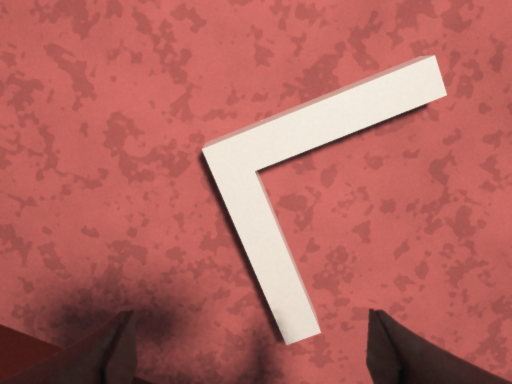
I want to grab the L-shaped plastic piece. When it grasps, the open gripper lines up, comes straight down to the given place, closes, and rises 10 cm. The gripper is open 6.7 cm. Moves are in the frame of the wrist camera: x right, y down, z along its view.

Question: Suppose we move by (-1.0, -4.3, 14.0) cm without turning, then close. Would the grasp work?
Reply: Yes.

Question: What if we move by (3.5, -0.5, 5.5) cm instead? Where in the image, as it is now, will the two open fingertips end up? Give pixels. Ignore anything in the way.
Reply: (257, 285) and (425, 284)

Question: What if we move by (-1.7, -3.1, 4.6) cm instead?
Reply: (120, 221) and (297, 221)
